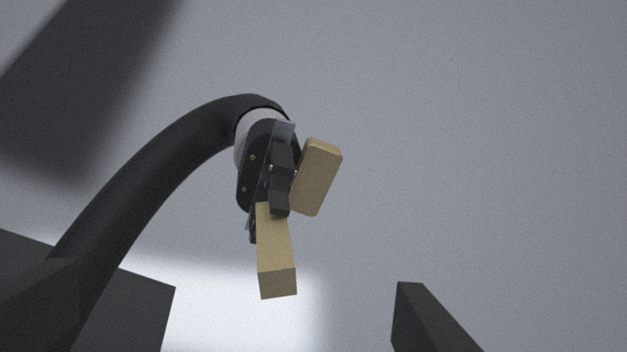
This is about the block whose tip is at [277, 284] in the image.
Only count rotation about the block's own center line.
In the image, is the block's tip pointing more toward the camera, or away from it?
Toward
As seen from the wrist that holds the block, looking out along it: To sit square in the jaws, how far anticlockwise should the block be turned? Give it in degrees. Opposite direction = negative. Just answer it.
20
